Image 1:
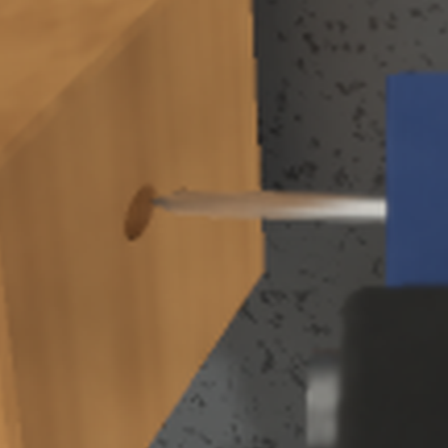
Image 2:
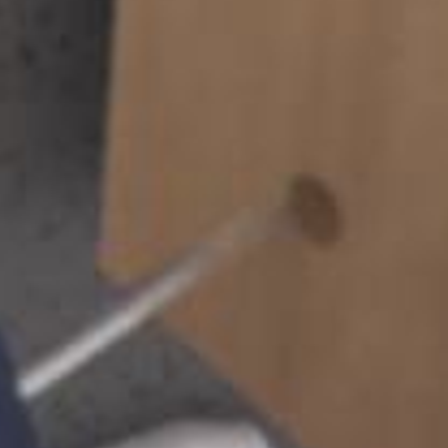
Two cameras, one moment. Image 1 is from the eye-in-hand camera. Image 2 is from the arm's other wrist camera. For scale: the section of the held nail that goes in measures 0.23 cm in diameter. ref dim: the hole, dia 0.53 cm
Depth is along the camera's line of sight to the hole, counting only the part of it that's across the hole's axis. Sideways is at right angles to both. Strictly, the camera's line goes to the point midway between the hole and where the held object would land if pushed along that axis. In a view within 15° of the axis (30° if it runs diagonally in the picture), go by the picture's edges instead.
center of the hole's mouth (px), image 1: [140, 211]
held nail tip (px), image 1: [152, 201]
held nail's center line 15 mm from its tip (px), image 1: [275, 205]
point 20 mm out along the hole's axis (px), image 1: [319, 273]
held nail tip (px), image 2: [293, 195]
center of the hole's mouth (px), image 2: [314, 210]
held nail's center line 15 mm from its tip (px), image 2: [135, 302]
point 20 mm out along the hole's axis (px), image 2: [91, 285]
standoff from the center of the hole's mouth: 0.0 cm
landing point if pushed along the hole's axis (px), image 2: [295, 194]
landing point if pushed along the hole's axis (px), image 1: [151, 201]

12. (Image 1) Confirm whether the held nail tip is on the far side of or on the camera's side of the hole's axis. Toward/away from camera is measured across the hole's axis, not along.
far side

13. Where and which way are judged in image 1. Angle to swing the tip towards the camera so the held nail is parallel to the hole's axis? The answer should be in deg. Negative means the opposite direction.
13

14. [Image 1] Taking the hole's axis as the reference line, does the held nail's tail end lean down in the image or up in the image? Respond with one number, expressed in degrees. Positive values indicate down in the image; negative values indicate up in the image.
-11

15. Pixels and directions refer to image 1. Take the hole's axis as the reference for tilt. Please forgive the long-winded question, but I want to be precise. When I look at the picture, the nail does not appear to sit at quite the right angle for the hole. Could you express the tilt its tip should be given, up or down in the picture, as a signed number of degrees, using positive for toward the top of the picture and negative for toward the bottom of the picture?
+11°

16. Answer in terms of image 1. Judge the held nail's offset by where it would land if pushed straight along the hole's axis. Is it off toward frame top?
Yes

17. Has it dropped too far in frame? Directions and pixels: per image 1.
No

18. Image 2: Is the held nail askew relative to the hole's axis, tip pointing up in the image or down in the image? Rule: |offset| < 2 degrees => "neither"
up
